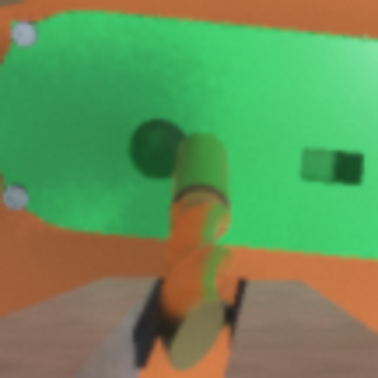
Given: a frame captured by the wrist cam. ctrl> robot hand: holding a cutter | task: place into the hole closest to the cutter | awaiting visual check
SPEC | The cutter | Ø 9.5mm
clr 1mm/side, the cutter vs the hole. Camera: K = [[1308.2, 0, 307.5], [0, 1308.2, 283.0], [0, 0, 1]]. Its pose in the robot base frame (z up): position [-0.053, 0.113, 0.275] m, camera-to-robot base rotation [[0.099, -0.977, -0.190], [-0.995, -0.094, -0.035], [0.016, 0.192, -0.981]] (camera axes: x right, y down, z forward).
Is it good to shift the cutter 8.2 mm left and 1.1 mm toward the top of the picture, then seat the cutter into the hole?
Not yet. Tilt the cutter's tail end 3° left and 5° toward the top of the picture, pivoting on its leading end. Then make that move, and slide it straight in.
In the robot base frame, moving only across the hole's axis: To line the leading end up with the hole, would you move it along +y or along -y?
+y
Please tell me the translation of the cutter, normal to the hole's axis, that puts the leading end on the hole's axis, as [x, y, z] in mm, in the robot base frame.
[0.3, 8.2, 0.0]
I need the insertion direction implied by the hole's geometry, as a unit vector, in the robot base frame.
[0.00, 0.00, -1.00]
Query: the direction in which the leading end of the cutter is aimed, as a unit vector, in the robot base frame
[0.09, 0.07, -0.99]
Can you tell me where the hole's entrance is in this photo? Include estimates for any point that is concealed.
[158, 149]
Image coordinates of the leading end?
[202, 156]
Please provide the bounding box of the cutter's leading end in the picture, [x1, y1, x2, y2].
[181, 136, 222, 176]
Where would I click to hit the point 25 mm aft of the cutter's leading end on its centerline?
[201, 185]
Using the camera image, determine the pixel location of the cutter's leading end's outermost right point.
[222, 156]
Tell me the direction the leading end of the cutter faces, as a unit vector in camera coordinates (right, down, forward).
[-0.07, -0.28, 0.96]
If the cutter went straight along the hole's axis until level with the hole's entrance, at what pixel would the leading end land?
[202, 155]
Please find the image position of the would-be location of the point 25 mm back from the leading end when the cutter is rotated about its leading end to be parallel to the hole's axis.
[192, 171]
